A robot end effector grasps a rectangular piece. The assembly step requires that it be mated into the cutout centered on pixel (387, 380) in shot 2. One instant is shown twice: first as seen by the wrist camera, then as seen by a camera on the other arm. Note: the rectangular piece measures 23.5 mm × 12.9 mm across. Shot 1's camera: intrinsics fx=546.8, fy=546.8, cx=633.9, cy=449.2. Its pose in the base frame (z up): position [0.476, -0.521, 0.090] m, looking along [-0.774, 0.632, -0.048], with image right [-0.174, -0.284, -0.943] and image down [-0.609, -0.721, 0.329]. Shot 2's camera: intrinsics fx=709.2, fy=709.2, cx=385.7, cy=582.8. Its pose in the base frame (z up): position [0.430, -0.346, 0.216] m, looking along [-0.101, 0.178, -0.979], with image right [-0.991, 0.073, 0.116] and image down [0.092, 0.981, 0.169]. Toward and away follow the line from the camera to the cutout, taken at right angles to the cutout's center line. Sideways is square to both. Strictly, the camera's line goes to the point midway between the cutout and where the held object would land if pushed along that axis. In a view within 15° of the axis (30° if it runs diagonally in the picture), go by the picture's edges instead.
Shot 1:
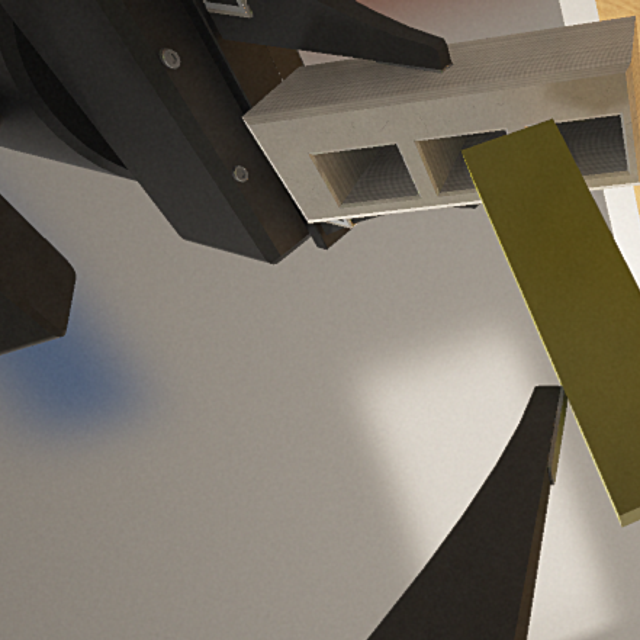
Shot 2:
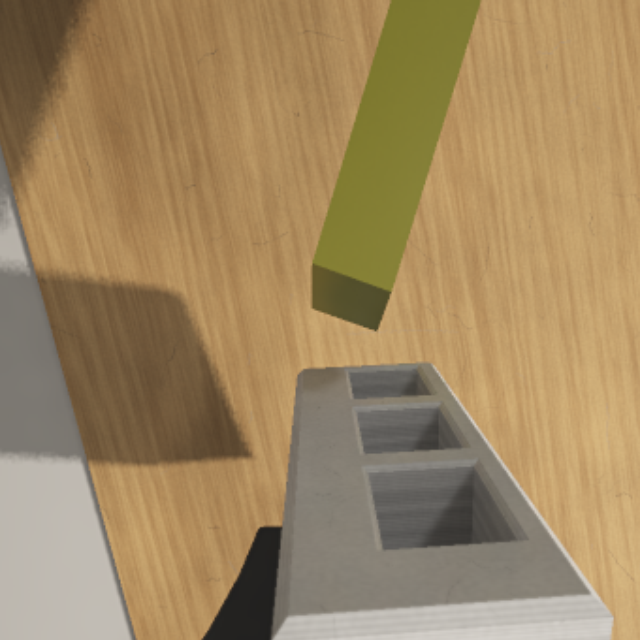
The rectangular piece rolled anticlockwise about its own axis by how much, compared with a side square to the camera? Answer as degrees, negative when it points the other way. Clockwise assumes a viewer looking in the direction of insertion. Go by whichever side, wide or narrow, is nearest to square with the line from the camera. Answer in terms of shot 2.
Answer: -2
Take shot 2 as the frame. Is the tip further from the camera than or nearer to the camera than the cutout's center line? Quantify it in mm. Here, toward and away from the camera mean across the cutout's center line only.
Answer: nearer, 14.1 mm
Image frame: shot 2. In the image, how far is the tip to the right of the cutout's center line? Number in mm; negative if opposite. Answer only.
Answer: -6.7
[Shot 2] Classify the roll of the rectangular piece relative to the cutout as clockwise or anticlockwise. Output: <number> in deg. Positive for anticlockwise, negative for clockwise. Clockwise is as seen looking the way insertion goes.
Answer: -2
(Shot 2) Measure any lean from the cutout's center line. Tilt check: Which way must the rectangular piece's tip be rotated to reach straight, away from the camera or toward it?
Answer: The tip must be rotated 25° away from the camera.
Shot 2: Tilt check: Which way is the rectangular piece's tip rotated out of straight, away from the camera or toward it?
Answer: The tip is rotated 25° toward the camera.
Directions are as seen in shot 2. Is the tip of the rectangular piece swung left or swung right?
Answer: It's swung left.
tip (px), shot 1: (513, 156)
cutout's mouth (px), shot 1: (579, 150)
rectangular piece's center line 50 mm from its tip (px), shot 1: (588, 315)
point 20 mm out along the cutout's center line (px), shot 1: (571, 185)
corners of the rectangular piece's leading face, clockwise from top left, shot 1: (460, 150), (552, 118), (561, 161), (477, 191)
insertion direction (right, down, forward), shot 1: [0.03, -0.79, 0.61]
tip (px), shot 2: (347, 301)
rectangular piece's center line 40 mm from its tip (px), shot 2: (418, 69)
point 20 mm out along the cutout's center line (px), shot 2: (384, 271)
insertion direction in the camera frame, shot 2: [0.03, 0.88, 0.48]
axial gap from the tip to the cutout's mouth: 16.8 mm
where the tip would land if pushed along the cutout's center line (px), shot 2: (353, 399)
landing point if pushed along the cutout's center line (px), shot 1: (524, 127)
